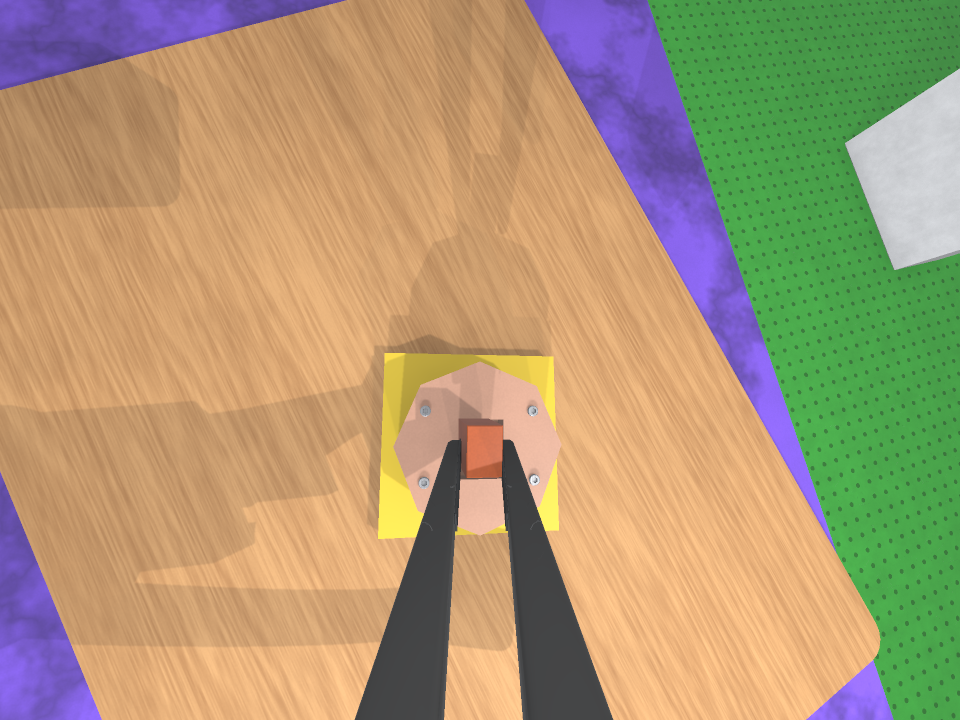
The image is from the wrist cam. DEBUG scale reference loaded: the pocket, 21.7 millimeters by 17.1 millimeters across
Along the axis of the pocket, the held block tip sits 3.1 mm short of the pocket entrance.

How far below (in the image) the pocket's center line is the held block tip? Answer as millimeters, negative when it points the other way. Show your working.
Leading end at (473, 440), pocket at (481, 449)
Gap along the axis ≈ 3.1 mm
Pushed straight in, it lands at (472, 439)
Its miss has a component of 9.6 px toward the top of the picture
Scale that way ≈ 2.74 px/mm
Offset = 9.6 / 2.74 = 3.5 mm
=> -3.5
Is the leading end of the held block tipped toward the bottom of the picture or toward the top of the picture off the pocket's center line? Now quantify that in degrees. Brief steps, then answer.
Leading end at (473, 440)
20 mm back along its center line: (482, 449)
If it were straight, that would be at (481, 443)
The difference has a component of 5.6 px toward the bottom of the picture
At about 3.27 px/mm, that's 5.6 / 3.27 = 1.7 mm
Its rear end leans asin(1.7 / 20) = 5° that way, so its leading end points toward the top of the picture
=> 5° up
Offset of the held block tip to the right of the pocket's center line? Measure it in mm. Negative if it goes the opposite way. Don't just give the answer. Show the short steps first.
Leading end at (473, 440), pocket at (481, 449)
Gap along the axis ≈ 3.1 mm
Pushed straight in, it lands at (472, 439)
Its miss has a component of 9.1 px to the left
Scale that way ≈ 2.65 px/mm
Offset = 9.1 / 2.65 = 3.4 mm
=> -3.4
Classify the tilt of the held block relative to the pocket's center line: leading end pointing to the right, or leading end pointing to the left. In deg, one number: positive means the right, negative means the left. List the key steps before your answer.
Leading end at (473, 440)
20 mm back along its center line: (482, 449)
If it were straight, that would be at (481, 443)
The difference has a component of 1.2 px to the right
At about 3.15 px/mm, that's 1.2 / 3.15 = 0.4 mm
Its rear end leans asin(0.4 / 20) = 1° that way, so its leading end points to the left
=> -1
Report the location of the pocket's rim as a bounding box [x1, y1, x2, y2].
[458, 419, 504, 479]
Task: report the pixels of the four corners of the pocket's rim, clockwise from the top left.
(458, 419), (503, 419), (504, 478), (458, 479)
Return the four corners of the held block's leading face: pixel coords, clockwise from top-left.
(458, 418), (488, 418), (488, 461), (457, 462)
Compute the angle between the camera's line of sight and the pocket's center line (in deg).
10
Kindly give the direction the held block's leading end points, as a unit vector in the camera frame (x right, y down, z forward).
[-0.17, 0.06, 0.98]
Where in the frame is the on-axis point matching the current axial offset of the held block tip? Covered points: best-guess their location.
(482, 449)
